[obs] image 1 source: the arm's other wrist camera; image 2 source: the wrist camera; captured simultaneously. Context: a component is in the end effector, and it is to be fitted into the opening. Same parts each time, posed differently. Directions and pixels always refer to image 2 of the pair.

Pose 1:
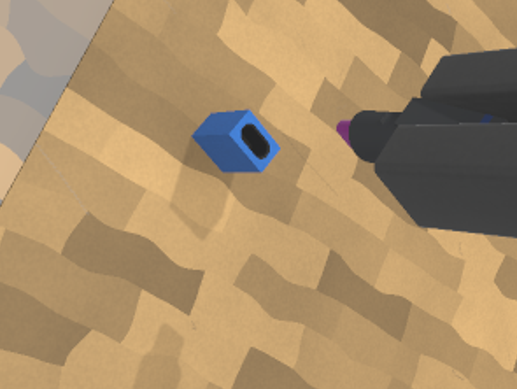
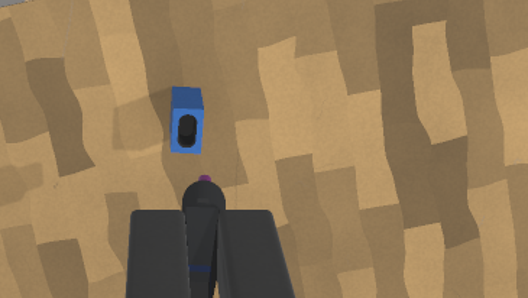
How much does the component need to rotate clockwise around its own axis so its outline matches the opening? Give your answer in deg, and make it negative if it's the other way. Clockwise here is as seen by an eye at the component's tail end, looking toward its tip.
3
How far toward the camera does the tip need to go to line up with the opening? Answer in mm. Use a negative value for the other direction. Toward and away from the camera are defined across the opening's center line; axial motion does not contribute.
2.2
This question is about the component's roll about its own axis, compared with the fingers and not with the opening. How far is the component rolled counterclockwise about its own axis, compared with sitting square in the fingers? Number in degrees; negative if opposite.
0
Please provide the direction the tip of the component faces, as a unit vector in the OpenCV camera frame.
[0.09, -0.25, 0.96]

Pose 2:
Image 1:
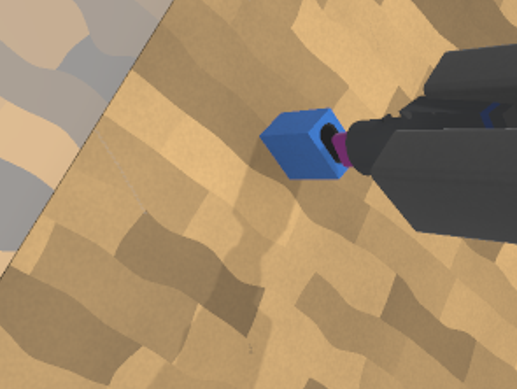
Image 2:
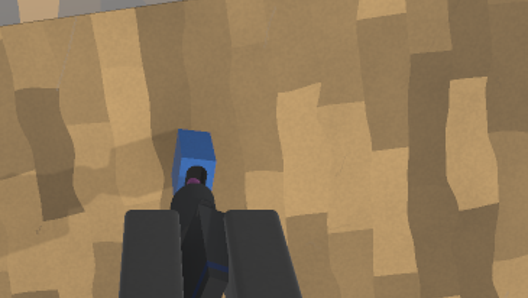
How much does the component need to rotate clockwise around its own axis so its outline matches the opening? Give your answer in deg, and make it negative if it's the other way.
-13
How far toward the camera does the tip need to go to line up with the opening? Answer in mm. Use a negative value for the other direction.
0.4
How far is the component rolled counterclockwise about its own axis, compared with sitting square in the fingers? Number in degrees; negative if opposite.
-20
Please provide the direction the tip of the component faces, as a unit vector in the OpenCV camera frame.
[-0.04, -0.22, 0.97]

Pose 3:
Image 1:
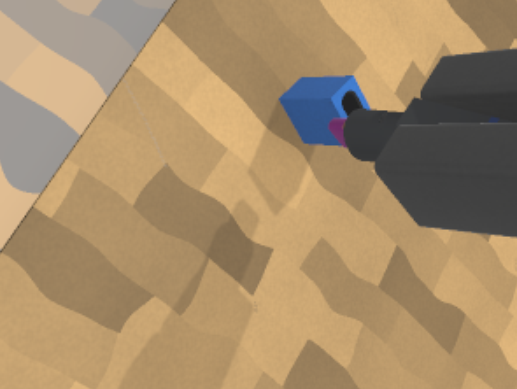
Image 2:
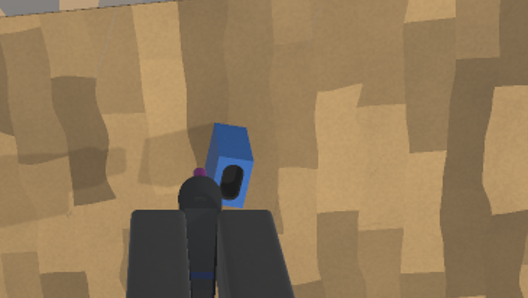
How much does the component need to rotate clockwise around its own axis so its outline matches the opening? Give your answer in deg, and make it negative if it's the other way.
11
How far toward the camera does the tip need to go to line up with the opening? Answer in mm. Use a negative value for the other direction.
-2.0
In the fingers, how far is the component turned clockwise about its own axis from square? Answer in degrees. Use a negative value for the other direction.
-1
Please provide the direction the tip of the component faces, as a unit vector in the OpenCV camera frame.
[0.04, -0.33, 0.94]

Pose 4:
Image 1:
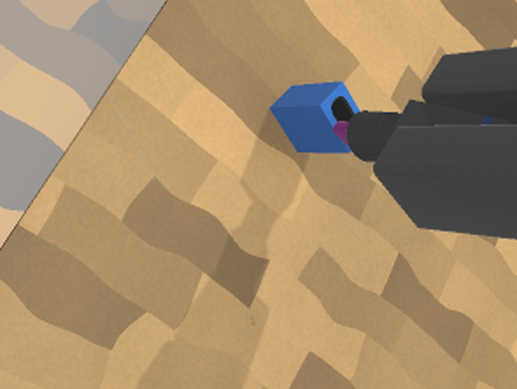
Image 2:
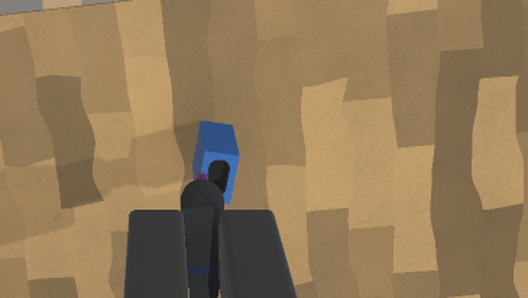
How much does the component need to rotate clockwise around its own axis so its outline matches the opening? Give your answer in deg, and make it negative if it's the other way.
16
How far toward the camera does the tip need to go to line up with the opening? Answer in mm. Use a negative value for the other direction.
1.1
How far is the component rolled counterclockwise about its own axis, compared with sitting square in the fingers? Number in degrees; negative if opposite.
7
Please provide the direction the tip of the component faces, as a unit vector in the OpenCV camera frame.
[0.07, -0.27, 0.96]

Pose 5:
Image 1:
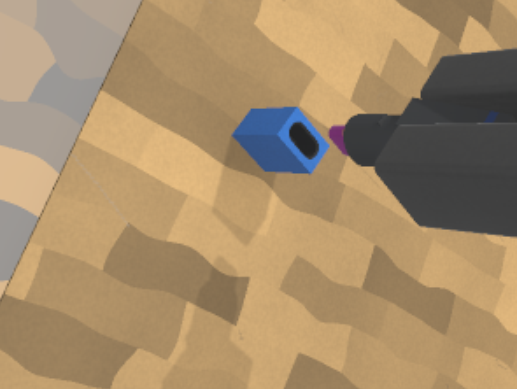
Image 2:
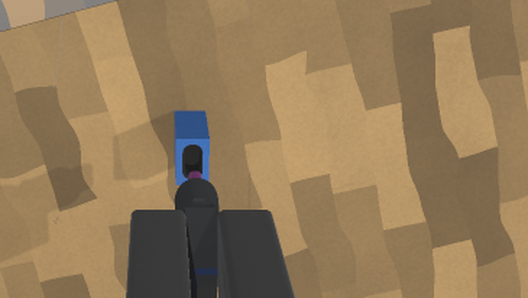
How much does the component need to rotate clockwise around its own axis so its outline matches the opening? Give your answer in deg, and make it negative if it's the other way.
0
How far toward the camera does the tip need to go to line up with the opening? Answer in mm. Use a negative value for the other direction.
0.0
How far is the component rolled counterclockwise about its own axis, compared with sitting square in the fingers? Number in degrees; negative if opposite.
0
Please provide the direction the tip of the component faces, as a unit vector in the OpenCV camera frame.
[0.00, -0.29, 0.96]
